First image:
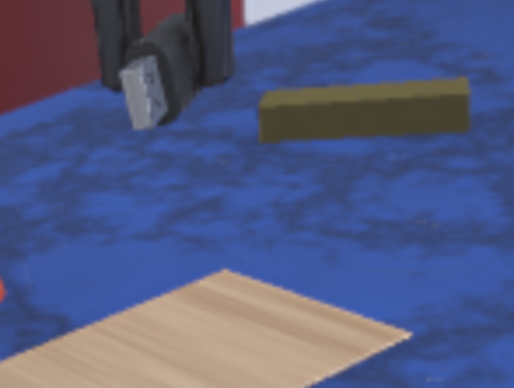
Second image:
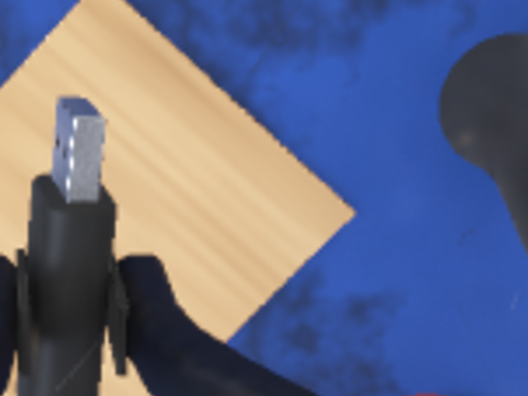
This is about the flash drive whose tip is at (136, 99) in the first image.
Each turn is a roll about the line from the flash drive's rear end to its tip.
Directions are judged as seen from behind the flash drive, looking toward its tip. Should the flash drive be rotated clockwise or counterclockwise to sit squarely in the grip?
counterclockwise
